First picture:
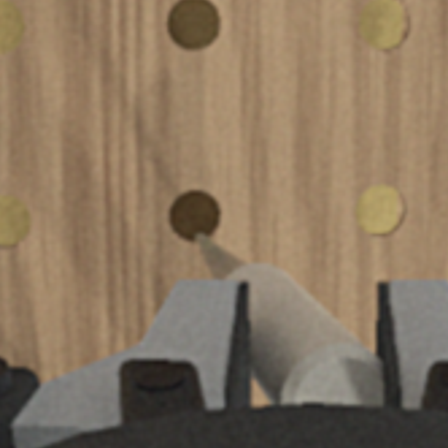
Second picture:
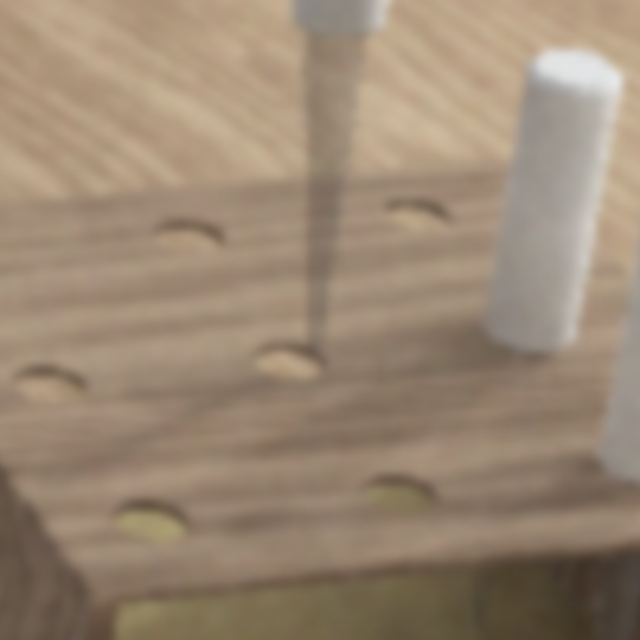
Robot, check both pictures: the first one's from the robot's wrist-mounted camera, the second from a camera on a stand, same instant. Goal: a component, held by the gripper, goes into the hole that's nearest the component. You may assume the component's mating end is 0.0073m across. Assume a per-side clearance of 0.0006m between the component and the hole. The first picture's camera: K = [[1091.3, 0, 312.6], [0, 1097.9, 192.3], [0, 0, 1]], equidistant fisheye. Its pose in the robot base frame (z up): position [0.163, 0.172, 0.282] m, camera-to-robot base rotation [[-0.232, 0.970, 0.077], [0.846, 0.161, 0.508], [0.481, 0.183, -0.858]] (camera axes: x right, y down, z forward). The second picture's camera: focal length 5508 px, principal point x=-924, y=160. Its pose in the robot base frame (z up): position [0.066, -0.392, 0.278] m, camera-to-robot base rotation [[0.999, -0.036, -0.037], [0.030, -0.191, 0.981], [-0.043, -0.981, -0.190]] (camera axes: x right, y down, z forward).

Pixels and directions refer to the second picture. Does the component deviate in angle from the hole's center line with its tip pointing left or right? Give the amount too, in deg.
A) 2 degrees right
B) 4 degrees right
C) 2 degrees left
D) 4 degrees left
B

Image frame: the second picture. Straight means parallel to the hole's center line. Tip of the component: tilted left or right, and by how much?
Right by 4°

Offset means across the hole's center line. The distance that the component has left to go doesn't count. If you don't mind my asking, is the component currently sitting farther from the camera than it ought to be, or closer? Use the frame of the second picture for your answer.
farther

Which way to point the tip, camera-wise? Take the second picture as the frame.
Away from the camera.

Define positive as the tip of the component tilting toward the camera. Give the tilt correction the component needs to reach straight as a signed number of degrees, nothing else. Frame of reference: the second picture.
-3

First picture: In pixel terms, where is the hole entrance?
x=195, y=216

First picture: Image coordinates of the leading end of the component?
x=199, y=237

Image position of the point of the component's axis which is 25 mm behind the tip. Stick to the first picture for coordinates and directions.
x=229, y=272

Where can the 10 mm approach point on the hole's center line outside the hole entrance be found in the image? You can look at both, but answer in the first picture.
x=200, y=231

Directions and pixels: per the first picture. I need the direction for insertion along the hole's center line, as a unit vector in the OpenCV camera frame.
[-0.19, -0.20, 0.96]

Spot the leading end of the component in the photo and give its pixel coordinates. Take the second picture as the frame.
x=314, y=349

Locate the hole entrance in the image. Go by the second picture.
x=290, y=359

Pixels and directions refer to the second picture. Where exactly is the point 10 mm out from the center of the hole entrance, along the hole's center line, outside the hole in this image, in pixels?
x=301, y=286

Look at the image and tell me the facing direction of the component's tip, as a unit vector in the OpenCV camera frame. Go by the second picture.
[0.03, 0.91, 0.42]

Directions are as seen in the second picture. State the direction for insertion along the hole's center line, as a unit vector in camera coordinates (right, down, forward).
[-0.03, 0.88, 0.48]

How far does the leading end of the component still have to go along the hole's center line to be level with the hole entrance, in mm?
0.7 mm

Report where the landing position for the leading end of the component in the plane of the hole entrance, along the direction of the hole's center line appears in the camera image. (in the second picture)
x=314, y=354

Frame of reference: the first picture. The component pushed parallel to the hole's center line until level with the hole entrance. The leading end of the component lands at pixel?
x=198, y=236
